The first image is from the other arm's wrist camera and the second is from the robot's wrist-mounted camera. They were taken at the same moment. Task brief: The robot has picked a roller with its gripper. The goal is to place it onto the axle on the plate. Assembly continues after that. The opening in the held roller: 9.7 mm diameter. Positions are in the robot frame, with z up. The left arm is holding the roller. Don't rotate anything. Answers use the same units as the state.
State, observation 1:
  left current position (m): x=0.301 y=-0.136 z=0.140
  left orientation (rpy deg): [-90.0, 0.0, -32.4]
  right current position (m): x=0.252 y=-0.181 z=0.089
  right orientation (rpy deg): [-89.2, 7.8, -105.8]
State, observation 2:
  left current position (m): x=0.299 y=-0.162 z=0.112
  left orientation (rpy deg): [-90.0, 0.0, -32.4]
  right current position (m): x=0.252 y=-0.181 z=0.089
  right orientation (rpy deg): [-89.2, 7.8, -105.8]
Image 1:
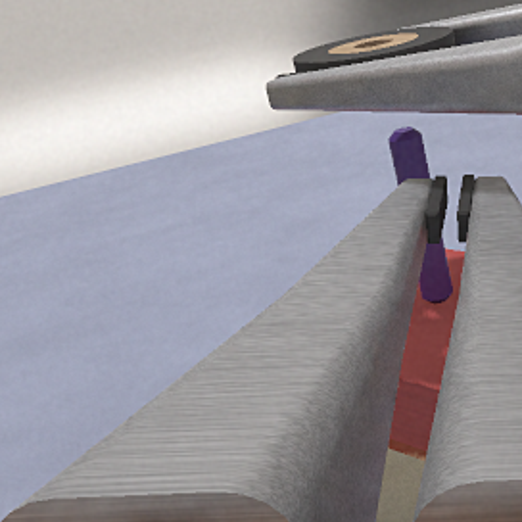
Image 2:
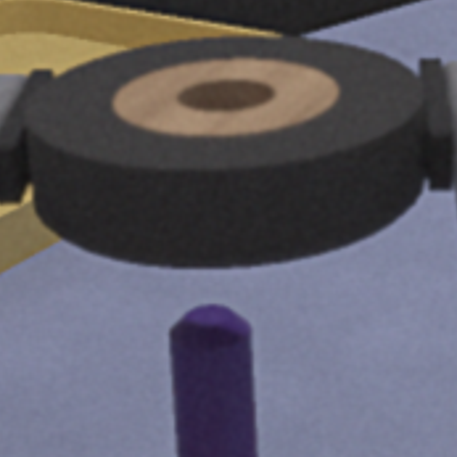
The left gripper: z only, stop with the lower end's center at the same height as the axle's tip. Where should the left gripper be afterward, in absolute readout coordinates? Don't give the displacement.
x=0.299 y=-0.162 z=0.101
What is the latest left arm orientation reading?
[-90.0, 0.0, -32.4]
